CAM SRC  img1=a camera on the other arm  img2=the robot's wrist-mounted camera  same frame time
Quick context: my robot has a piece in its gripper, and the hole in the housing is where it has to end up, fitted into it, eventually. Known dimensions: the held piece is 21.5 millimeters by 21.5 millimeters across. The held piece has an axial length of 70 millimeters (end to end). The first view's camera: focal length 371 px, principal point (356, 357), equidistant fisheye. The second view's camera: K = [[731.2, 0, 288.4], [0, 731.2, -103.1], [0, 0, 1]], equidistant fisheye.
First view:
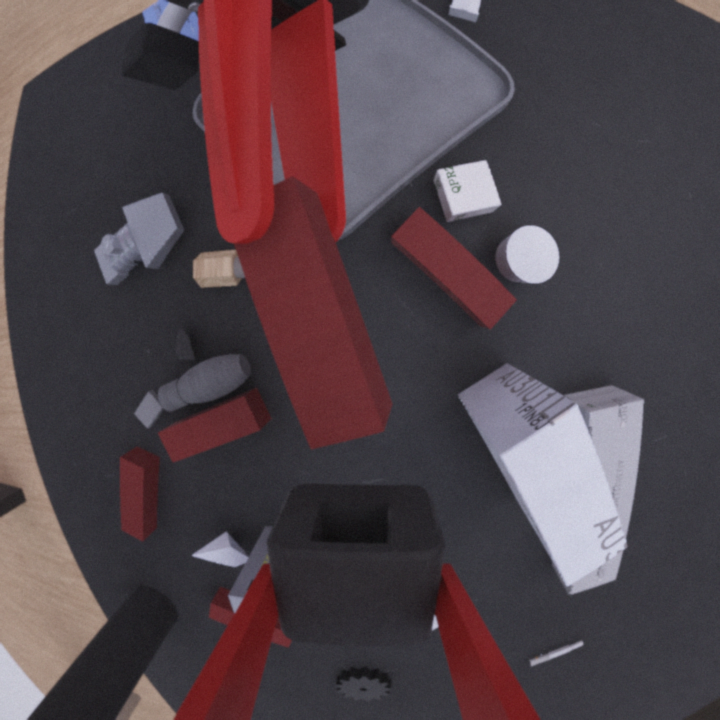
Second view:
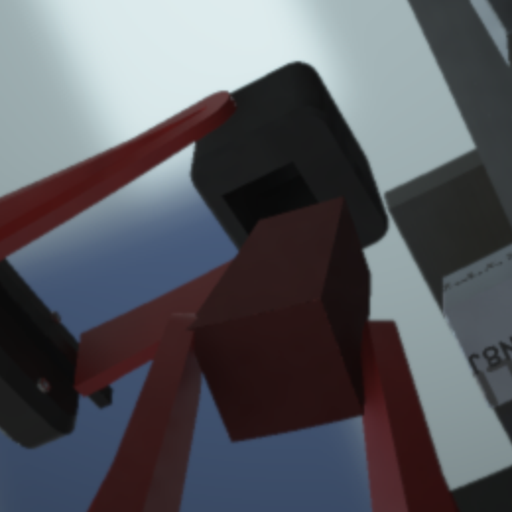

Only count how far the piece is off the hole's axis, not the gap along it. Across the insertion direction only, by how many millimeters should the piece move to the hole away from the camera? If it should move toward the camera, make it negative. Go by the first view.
-9 mm
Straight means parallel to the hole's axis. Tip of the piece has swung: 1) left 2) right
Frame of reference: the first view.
2
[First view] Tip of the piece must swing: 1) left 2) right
1
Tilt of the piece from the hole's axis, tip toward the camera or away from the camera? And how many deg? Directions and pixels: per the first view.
0°
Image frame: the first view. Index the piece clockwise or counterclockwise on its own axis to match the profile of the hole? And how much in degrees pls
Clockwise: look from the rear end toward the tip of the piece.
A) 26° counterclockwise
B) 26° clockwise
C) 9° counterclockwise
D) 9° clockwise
C
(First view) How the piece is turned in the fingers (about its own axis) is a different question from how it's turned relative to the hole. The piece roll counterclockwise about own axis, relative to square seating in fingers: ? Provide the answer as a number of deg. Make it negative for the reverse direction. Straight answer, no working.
20
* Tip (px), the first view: (354, 425)
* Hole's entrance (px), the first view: (352, 521)
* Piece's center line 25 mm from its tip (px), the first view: (324, 346)
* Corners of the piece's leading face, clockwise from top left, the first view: (330, 421), (392, 404), (384, 431), (310, 449)
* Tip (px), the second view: (315, 248)
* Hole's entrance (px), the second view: (276, 208)
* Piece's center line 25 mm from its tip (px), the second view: (304, 281)
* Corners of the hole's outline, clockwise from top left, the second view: (221, 195), (292, 161), (330, 220), (260, 253)
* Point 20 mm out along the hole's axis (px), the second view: (279, 247)
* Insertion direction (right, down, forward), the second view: [-0.05, -0.10, 0.99]
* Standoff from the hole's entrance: 27 mm
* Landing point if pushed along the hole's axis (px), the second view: (306, 195)
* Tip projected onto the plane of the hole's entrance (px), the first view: (355, 505)
